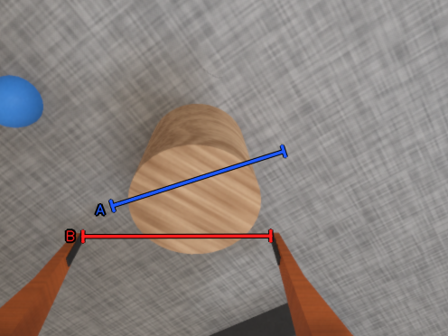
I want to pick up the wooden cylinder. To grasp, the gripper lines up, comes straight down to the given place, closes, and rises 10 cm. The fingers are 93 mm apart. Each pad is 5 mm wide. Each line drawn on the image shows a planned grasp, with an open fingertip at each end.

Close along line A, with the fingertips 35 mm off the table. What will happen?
It's held firmly, and lifts cleanly.
